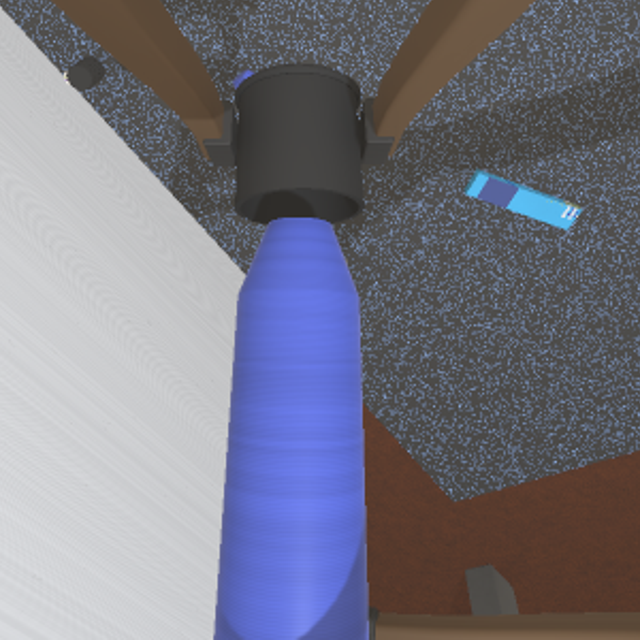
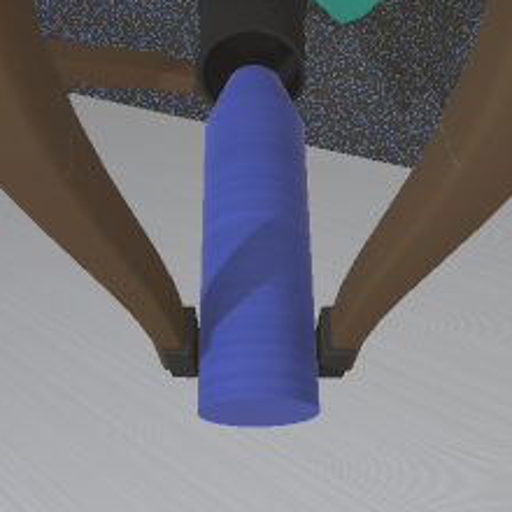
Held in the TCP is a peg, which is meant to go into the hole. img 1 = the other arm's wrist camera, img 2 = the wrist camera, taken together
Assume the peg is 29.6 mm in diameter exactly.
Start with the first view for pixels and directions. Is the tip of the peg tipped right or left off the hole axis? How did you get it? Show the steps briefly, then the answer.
Tip at (300, 225)
50 mm back along its center line: (295, 453)
If it were straight, that would be at (303, 454)
The difference has a component of 8.1 px left
At about 4.63 px/mm, that's 8.1 / 4.63 = 1.7 mm
Its back end leans asin(1.7 / 50) = 2° that way, so its tip points right
Answer: Right
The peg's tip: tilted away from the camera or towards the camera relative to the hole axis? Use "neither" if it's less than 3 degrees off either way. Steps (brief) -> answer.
If it were straight, the peg would be seen about 75° from end-on
It's seen about 76° from end-on
Its back end leans 76 - 75 = 1° away from the camera, so its tip points towards the camera
Answer: neither
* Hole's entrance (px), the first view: (299, 209)
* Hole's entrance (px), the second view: (251, 77)
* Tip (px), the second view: (253, 87)
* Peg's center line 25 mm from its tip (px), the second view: (254, 152)
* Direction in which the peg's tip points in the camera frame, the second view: [-0.01, -0.94, 0.35]
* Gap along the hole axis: 4.0 mm
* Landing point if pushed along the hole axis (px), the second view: (254, 78)
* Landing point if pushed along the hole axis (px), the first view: (299, 210)
